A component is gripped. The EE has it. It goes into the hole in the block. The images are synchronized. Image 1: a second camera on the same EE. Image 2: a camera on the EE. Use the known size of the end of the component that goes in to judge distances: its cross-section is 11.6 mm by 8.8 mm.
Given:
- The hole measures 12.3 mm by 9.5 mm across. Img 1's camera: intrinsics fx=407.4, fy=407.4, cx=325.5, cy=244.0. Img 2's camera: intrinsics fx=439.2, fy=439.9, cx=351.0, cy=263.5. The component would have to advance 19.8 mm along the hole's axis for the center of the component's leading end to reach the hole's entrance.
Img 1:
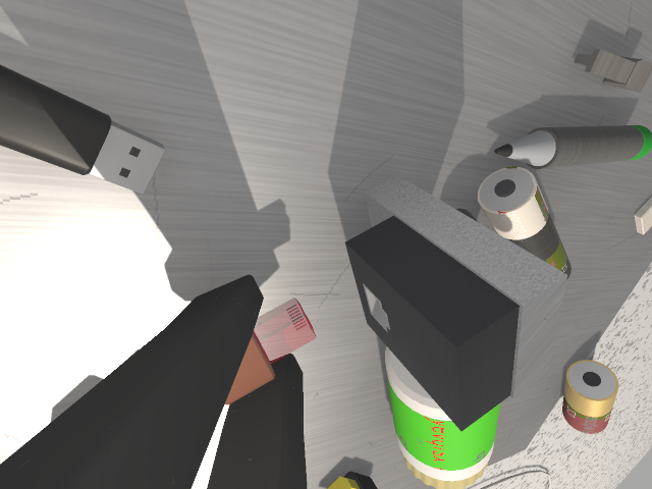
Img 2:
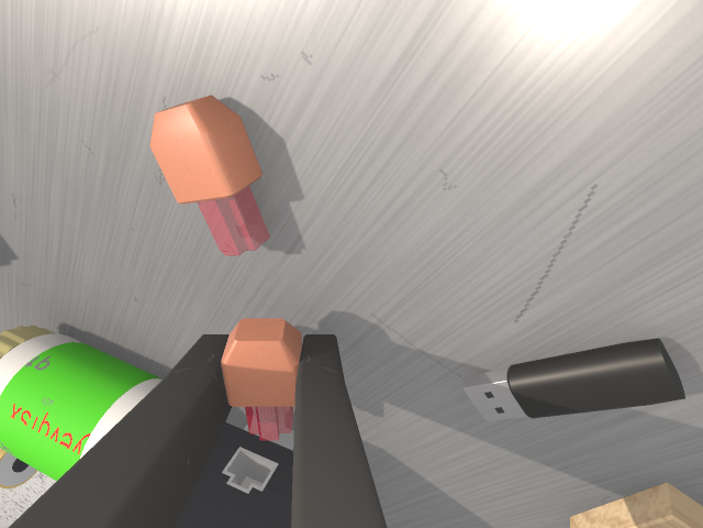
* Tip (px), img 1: (305, 317)
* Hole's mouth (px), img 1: (375, 307)
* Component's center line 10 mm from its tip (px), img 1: (274, 334)
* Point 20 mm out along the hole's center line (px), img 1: (318, 342)
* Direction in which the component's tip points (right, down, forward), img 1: [0.87, -0.45, 0.20]
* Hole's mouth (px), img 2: (250, 468)
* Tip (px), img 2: (272, 424)
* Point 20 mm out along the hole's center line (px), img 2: (241, 429)
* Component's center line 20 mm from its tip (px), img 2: (266, 374)
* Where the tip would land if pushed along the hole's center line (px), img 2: (277, 462)
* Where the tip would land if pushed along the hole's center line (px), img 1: (362, 283)

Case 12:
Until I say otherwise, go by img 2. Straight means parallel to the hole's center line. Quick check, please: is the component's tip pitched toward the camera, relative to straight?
Yes

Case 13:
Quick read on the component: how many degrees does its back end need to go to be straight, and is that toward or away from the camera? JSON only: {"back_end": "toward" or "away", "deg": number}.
{"back_end": "toward", "deg": 2.4}

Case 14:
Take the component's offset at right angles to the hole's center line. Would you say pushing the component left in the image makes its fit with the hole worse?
No

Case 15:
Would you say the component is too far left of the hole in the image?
No

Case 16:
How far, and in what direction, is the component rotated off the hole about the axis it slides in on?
24.3 degrees counterclockwise

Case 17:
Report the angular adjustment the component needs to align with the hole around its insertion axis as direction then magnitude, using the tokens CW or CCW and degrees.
CW 24.3

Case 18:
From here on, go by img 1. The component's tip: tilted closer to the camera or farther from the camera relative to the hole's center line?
Closer

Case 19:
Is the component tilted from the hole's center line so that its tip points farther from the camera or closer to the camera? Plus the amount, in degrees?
2.2 deg closer
